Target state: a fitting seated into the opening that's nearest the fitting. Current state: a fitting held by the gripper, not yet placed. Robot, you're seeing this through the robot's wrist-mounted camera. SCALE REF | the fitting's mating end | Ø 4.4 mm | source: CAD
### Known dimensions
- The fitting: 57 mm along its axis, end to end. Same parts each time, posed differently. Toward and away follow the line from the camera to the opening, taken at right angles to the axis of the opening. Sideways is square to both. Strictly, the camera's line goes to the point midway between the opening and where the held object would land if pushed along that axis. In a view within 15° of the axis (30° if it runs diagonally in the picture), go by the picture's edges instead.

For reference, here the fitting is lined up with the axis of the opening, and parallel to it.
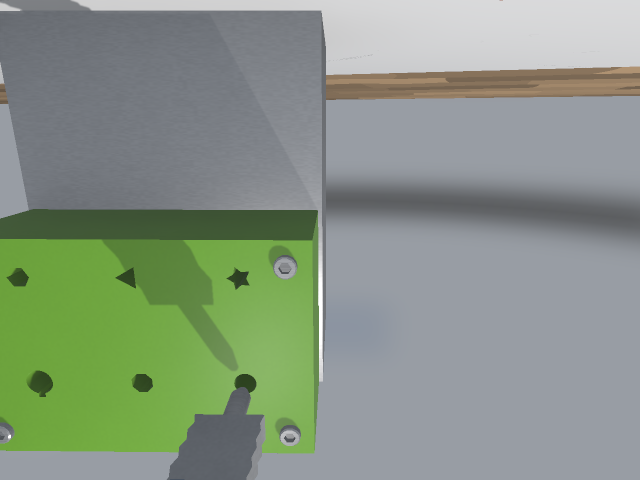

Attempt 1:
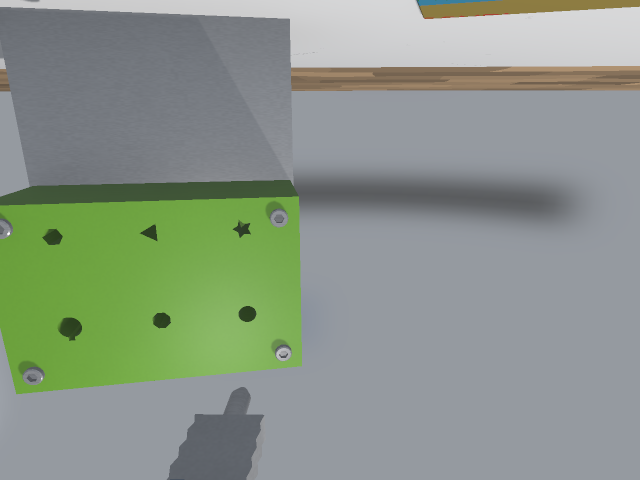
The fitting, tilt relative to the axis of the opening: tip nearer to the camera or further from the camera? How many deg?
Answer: 0°
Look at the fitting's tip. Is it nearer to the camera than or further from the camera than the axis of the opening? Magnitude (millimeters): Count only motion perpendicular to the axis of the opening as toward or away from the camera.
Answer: 3.3 mm further
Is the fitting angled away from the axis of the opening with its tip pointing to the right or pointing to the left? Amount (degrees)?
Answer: 11° right
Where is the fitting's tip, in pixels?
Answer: (242, 391)

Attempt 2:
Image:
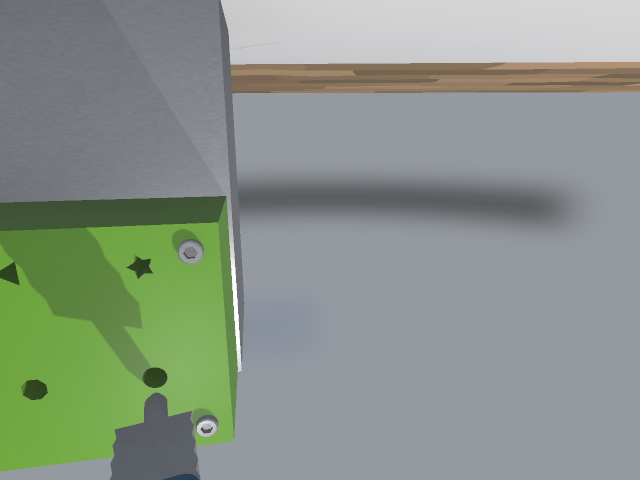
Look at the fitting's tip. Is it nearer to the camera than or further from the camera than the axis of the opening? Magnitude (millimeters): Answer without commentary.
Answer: 3.0 mm further
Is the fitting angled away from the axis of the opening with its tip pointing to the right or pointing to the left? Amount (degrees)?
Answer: 11° left
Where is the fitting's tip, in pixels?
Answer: (155, 397)

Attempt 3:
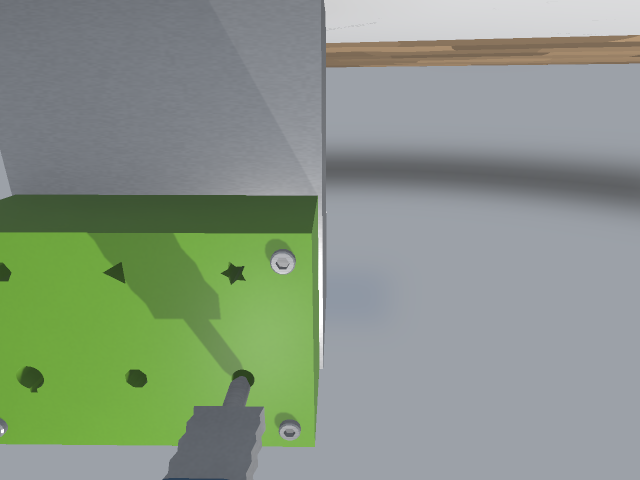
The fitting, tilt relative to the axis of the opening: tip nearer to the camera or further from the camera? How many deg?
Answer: 0°
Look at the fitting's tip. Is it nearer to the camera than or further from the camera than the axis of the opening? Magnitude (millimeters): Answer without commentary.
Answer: 0.2 mm further
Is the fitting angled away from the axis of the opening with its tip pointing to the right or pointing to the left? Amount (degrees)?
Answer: 0°
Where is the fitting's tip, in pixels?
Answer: (242, 380)

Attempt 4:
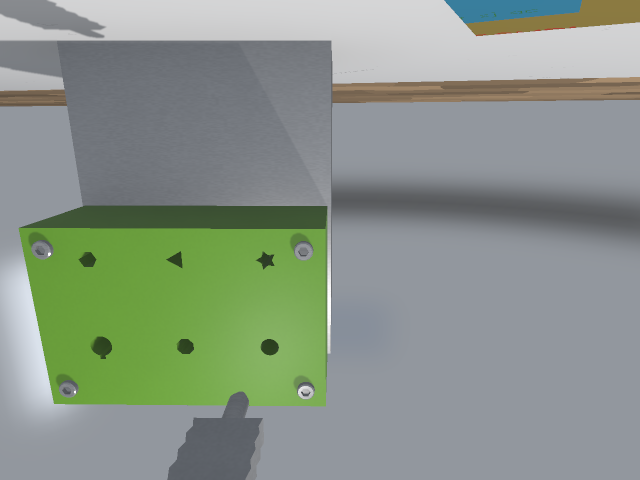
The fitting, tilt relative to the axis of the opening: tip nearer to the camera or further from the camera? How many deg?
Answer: 2° further
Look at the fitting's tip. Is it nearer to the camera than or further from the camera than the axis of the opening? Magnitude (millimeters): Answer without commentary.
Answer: 1.0 mm nearer
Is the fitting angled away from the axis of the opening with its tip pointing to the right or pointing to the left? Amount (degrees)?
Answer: 0°
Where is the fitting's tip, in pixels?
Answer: (241, 395)

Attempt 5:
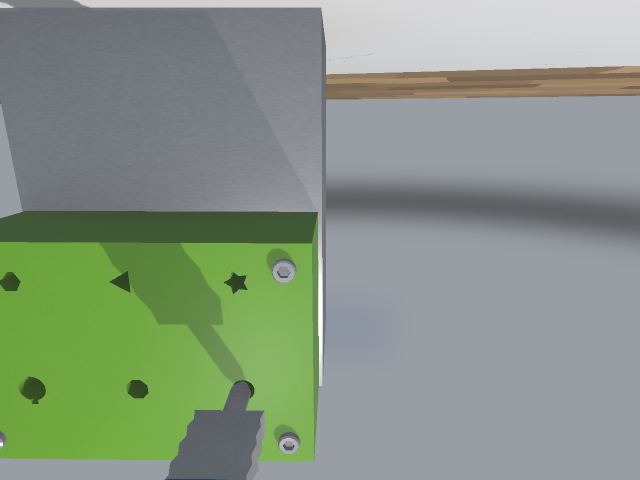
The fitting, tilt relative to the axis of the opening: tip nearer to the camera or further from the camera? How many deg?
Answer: 2° nearer
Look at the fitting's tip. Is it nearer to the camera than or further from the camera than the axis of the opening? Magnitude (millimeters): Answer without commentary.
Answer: 1.2 mm nearer
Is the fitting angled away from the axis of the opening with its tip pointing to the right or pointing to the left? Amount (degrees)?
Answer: 1° left
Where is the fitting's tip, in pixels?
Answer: (242, 385)

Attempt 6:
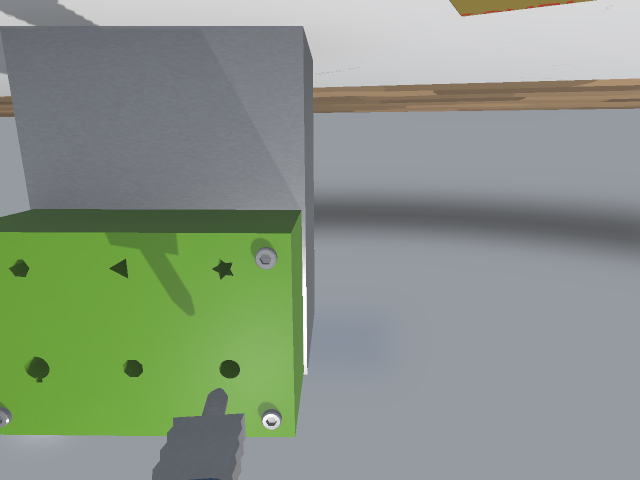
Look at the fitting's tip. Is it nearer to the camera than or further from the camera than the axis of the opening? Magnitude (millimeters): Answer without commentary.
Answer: 0.1 mm nearer
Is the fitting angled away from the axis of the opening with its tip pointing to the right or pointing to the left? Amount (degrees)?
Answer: 6° left
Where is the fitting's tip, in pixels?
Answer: (219, 392)

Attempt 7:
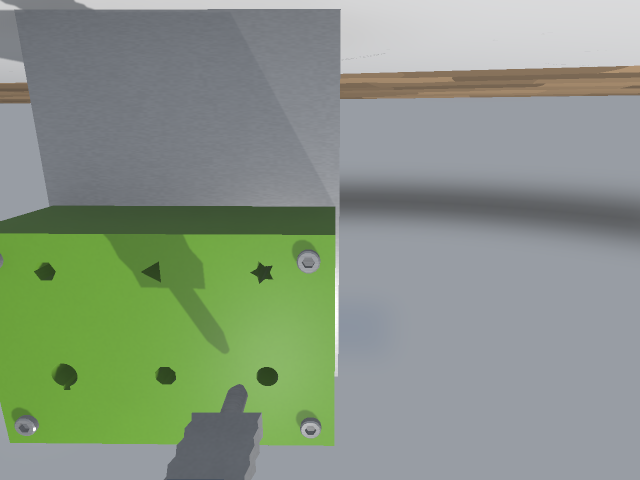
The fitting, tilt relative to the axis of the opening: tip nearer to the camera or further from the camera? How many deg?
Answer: 1° nearer
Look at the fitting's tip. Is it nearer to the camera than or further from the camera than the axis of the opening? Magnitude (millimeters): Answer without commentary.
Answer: 1.6 mm further
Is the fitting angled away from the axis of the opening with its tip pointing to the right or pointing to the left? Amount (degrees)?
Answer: 1° left
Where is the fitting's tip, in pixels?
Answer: (239, 388)
